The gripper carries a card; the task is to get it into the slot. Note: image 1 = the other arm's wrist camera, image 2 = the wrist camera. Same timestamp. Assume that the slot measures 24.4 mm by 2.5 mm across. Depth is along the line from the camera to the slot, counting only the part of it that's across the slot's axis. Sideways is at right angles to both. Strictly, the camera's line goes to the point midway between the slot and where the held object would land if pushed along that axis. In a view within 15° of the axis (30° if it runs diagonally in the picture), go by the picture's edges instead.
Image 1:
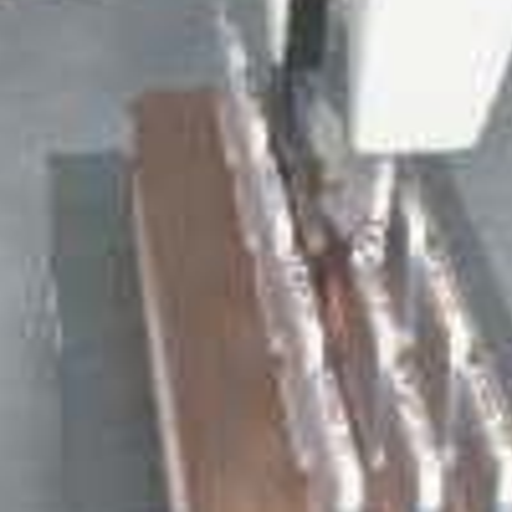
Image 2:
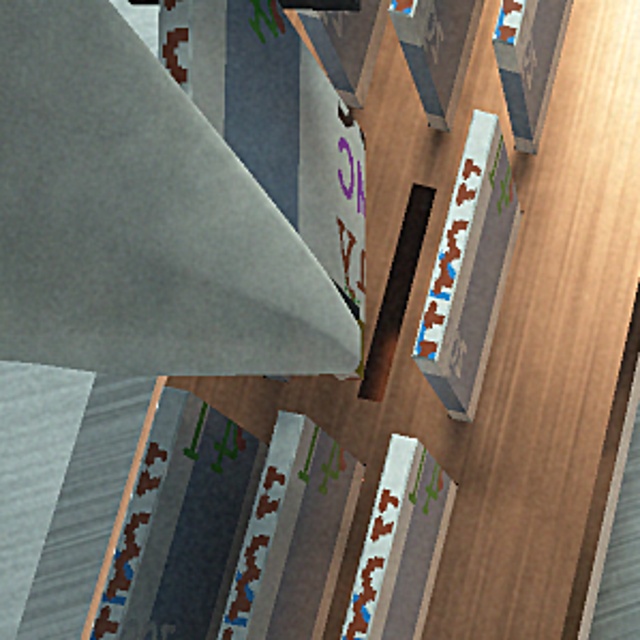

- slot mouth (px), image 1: [333, 308]
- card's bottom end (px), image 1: [342, 227]
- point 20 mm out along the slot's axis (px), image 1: [339, 181]
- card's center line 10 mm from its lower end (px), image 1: [350, 162]
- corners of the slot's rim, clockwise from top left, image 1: [314, 270], [330, 269], [354, 349], [337, 349]
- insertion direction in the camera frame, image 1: [-0.04, 0.79, 0.61]
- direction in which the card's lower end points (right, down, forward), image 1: [-0.11, 0.80, 0.58]
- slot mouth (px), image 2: [397, 291]
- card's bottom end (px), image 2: [353, 257]
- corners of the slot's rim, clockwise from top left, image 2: [412, 182], [436, 188], [382, 403], [357, 397]
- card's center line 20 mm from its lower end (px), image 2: [258, 145]
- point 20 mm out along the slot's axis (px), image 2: [345, 202]
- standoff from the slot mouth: 12 mm
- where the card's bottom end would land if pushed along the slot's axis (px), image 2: [384, 304]
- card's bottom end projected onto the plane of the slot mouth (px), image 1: [338, 302]
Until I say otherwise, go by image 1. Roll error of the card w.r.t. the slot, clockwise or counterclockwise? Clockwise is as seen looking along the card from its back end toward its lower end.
counterclockwise
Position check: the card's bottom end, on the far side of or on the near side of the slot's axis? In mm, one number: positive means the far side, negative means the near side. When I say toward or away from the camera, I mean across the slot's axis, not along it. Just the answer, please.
+2
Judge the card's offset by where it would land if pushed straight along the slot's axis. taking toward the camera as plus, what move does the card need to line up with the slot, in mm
+2 mm
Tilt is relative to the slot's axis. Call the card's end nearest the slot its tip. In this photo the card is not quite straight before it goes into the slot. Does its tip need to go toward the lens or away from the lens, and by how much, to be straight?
Away from the lens, 2°
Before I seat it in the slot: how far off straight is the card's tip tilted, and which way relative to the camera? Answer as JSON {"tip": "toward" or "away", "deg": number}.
{"tip": "toward", "deg": 2}
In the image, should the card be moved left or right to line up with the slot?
Left
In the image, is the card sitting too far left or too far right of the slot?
Right
